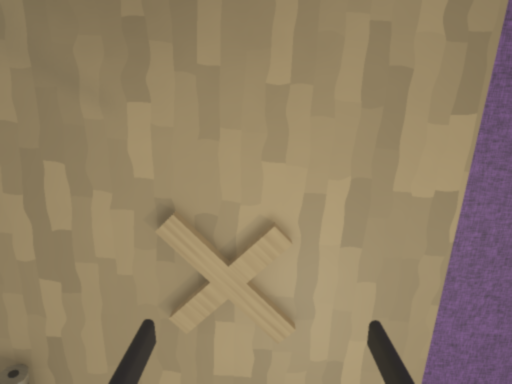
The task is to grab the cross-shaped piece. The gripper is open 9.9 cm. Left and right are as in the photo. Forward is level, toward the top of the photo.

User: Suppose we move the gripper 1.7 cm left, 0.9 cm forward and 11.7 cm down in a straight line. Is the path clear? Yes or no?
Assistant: Yes
